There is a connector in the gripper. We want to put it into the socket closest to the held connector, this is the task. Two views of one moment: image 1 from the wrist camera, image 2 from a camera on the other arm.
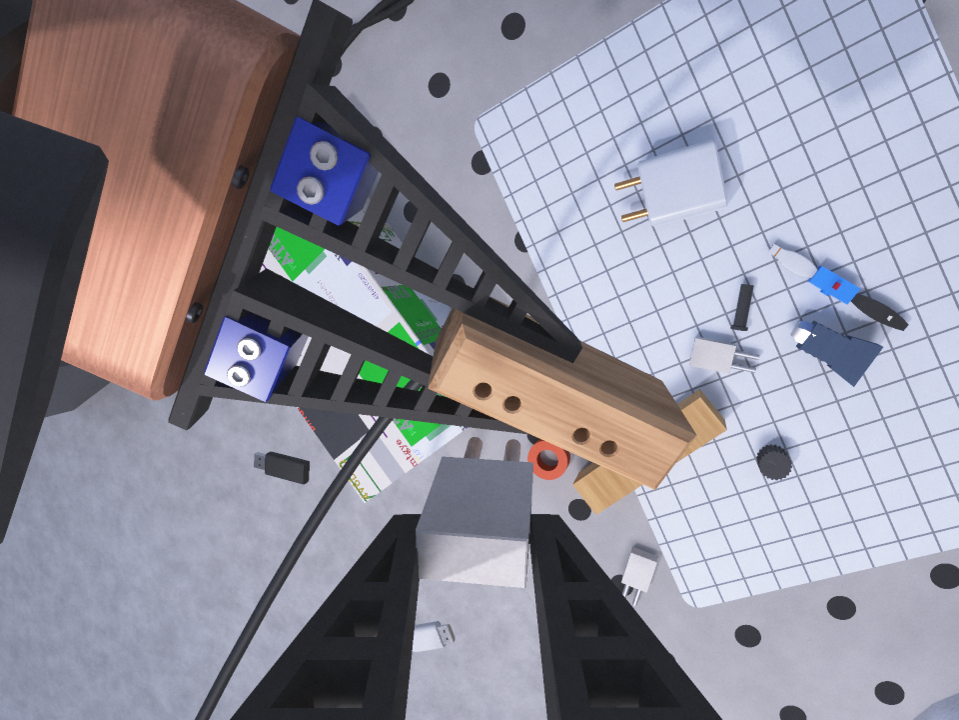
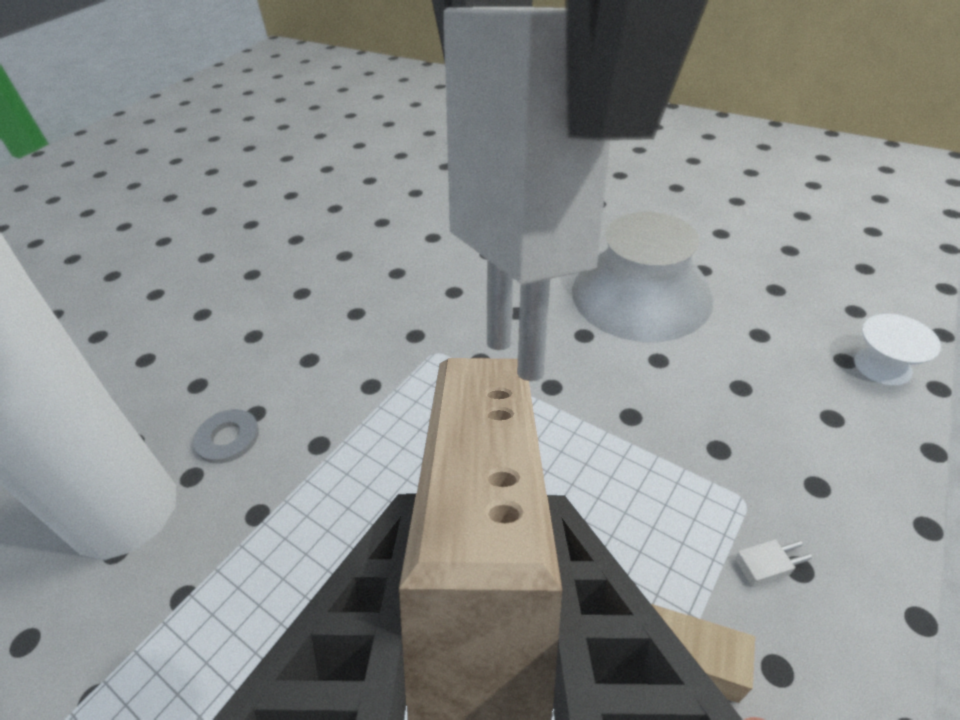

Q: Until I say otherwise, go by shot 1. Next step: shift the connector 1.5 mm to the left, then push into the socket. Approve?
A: Not yet. That move goes the wrong way. Swing the connector's back end 7° to the right and 4° further from the camera, pivoting on its tip. Twist it 27° clockwise, as seen from its back end. Shift the connector 1.5 mm to the right. Then slide it straight in.
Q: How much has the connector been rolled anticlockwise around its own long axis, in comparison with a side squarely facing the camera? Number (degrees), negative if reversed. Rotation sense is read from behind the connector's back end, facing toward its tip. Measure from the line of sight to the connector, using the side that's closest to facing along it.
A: +9
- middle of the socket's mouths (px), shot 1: (498, 397)
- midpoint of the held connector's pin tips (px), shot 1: (494, 444)
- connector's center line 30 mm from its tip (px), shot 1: (476, 531)
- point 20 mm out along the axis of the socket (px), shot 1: (501, 442)
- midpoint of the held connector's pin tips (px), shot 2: (514, 358)
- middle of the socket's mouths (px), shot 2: (503, 493)
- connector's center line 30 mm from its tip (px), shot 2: (523, 94)
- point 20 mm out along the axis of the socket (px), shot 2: (506, 359)
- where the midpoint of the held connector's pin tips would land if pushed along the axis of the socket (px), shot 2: (509, 498)
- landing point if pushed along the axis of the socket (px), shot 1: (492, 398)
